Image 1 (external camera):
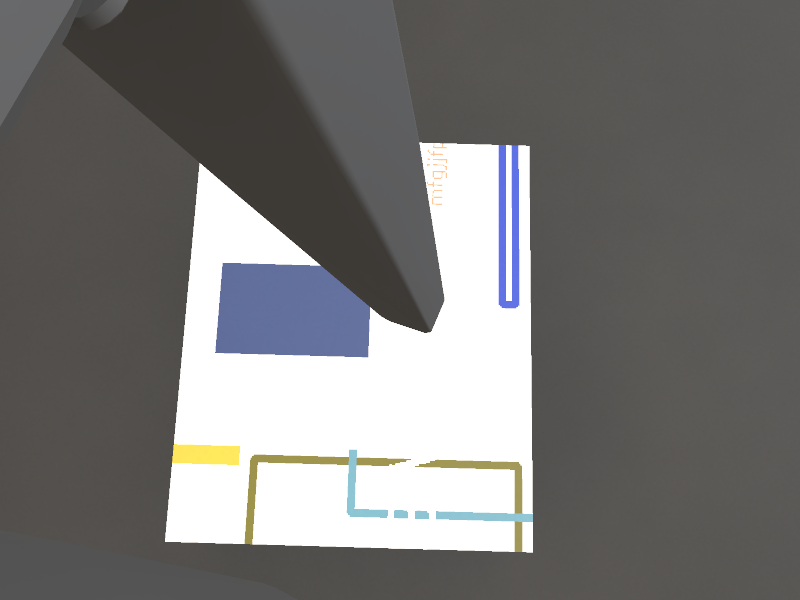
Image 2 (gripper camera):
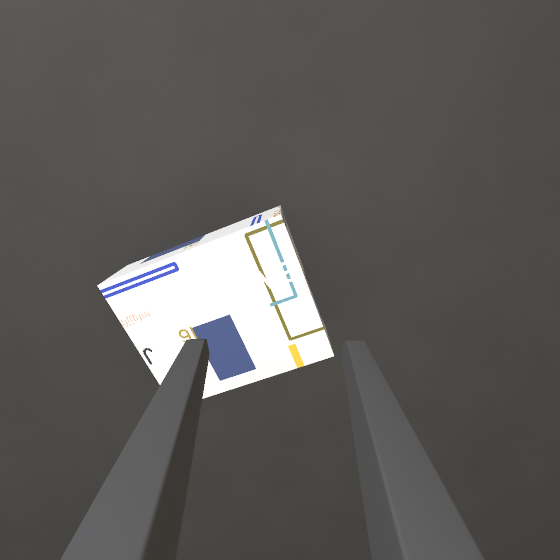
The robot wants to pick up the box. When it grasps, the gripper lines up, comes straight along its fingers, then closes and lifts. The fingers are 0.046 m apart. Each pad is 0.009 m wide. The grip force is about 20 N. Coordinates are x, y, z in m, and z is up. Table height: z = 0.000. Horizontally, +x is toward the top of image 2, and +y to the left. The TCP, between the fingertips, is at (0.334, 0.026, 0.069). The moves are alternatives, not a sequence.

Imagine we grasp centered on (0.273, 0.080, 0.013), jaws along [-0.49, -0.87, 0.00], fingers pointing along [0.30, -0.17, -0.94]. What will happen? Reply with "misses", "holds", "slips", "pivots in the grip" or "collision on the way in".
slips

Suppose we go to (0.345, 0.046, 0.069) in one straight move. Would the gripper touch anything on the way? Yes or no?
No

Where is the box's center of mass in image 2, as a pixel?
(226, 308)

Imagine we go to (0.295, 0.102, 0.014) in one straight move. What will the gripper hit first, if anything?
The box

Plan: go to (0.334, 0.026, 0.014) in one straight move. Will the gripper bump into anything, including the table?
Yes
